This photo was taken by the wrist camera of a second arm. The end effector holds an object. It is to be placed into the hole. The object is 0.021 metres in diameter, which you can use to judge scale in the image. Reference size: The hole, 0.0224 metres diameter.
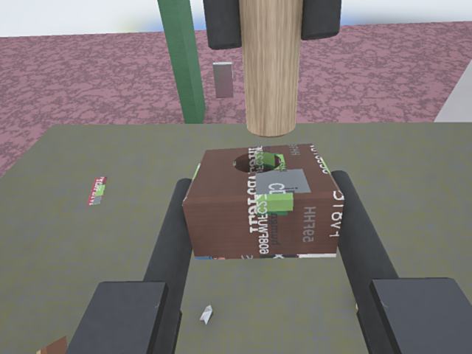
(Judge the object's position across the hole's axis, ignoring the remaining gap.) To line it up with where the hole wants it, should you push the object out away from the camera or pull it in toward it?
Pull in
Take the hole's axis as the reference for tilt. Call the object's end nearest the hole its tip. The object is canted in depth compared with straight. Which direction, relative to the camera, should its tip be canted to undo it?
Toward the camera
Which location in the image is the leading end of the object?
(270, 128)
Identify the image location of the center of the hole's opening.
(257, 161)
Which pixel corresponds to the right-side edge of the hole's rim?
(281, 160)
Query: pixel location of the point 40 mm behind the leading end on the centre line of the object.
(270, 22)
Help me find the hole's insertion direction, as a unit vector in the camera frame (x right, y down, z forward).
[0.09, 0.87, 0.48]
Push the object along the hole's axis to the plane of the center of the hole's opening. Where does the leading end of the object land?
(271, 158)
